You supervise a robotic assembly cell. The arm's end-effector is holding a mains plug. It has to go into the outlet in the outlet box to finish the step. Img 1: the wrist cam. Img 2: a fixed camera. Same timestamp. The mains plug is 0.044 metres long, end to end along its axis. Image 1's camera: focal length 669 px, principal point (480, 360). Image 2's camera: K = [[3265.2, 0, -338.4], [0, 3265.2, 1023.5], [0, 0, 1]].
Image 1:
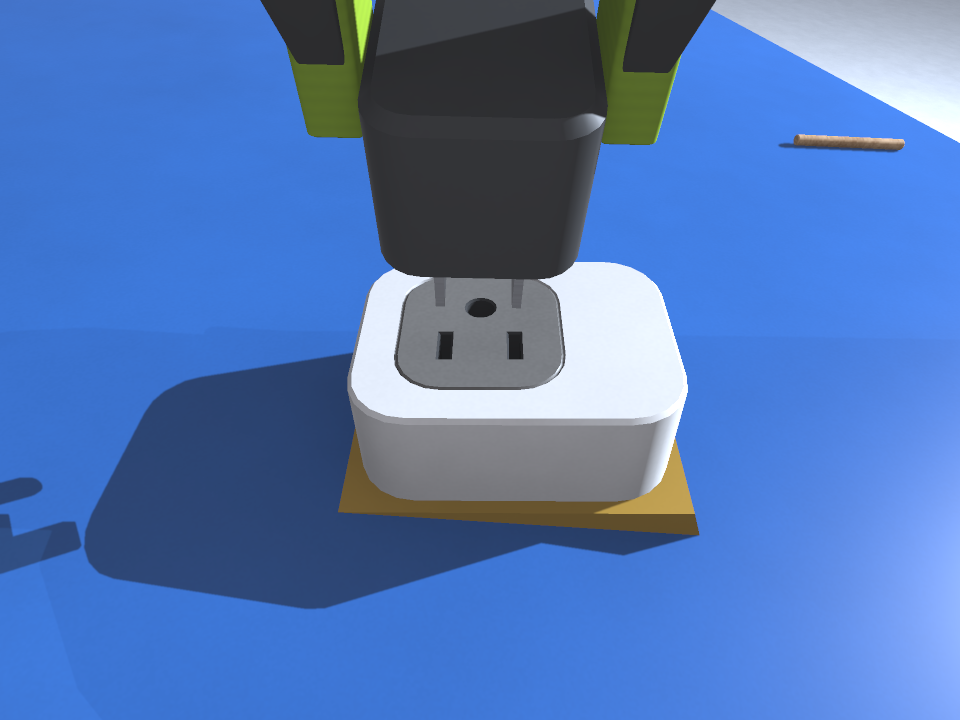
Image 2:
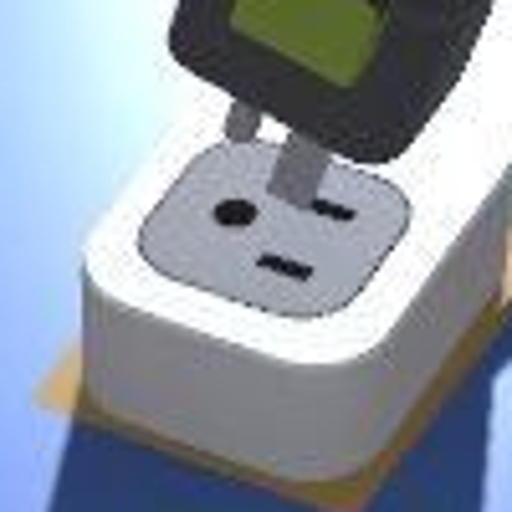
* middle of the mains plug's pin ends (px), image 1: (479, 270)
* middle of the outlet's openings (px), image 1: (480, 327)
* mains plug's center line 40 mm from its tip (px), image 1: (483, 59)
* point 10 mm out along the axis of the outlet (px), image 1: (479, 283)
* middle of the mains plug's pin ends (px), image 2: (276, 154)
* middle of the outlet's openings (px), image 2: (273, 226)
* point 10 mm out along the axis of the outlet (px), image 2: (275, 170)
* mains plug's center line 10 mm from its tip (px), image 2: (297, 101)
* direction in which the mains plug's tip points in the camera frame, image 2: [-0.11, 0.47, 0.88]
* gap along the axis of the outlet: 12.8 mm
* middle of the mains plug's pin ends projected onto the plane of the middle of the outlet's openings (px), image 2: (273, 226)
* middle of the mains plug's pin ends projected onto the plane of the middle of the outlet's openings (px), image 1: (480, 326)
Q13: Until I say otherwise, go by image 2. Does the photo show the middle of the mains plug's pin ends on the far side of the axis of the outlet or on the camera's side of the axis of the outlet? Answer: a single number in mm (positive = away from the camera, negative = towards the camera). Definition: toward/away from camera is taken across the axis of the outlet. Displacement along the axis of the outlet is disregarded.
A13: 0.0
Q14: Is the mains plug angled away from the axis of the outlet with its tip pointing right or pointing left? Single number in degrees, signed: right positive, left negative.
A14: -14
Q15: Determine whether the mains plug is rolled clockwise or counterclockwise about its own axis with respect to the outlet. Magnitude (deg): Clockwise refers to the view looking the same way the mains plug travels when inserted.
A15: 0 deg
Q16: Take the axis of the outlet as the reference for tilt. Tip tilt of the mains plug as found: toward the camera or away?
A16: As found, the tip is tilted 5° away from the camera.
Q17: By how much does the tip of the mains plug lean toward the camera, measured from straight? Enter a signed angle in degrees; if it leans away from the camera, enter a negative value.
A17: -5°
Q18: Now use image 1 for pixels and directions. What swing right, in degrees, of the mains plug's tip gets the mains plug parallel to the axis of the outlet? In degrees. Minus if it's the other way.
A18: 2
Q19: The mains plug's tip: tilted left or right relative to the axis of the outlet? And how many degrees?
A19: left, 2 deg
